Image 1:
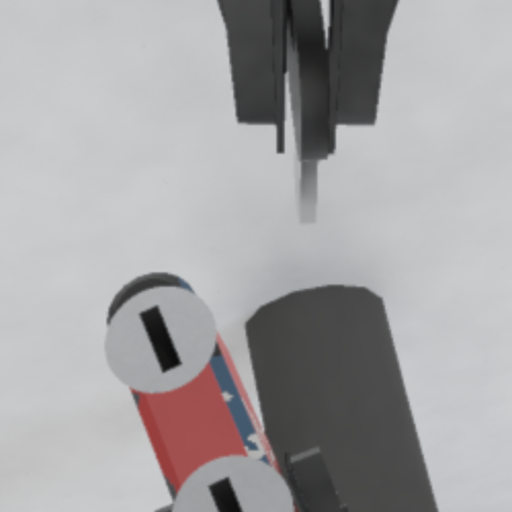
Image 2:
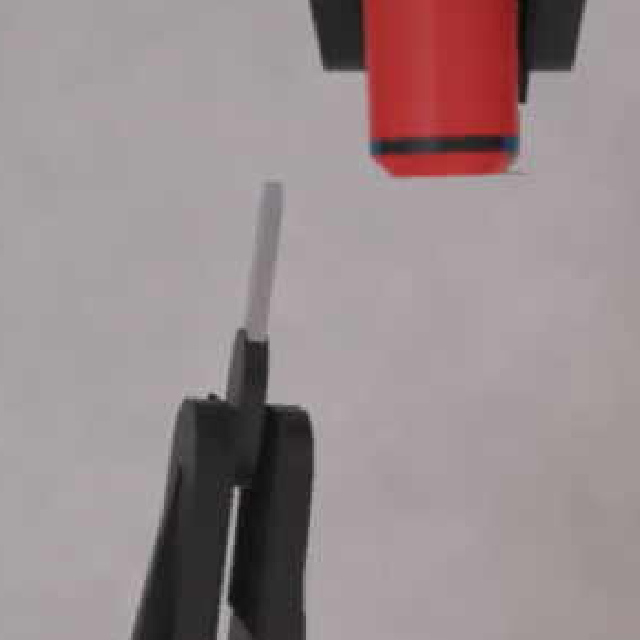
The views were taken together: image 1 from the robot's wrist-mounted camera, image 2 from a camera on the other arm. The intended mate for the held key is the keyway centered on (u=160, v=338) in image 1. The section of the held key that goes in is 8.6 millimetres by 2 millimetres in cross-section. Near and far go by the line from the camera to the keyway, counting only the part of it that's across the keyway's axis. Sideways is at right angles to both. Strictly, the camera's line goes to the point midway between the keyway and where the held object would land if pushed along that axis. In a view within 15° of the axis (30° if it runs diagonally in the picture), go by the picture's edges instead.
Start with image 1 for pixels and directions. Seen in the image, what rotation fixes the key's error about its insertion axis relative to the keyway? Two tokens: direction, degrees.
anticlockwise 17

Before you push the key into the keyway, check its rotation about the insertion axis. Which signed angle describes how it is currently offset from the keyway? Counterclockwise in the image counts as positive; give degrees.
-17°

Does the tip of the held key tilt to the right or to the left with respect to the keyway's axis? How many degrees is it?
11 degrees left

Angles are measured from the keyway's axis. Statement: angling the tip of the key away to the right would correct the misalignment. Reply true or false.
true

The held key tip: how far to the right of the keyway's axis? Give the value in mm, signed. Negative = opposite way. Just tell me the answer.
23.9

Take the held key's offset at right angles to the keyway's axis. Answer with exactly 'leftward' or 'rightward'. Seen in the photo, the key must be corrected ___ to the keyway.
leftward

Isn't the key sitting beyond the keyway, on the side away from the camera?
Yes

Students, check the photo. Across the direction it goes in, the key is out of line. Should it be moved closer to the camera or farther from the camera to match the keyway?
Closer

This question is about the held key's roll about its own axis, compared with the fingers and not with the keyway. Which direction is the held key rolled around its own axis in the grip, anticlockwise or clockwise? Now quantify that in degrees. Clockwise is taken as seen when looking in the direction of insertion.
7 degrees anticlockwise

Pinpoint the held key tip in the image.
(304, 208)

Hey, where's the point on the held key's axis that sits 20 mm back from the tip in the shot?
(305, 111)

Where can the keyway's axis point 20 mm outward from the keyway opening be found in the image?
(111, 267)

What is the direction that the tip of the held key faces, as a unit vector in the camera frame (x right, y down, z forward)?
[0.00, 0.49, 0.87]

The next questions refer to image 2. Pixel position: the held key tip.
(274, 181)

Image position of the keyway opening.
(466, 173)

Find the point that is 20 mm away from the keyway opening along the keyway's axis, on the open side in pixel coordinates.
(471, 347)

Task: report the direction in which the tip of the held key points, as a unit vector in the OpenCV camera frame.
[0.15, -0.98, -0.13]

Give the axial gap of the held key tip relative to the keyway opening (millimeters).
0.4

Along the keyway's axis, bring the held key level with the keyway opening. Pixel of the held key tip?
(274, 178)

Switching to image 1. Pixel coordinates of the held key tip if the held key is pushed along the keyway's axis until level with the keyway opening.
(305, 210)

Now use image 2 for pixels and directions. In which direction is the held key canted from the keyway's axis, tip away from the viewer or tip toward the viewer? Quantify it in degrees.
1 degree toward
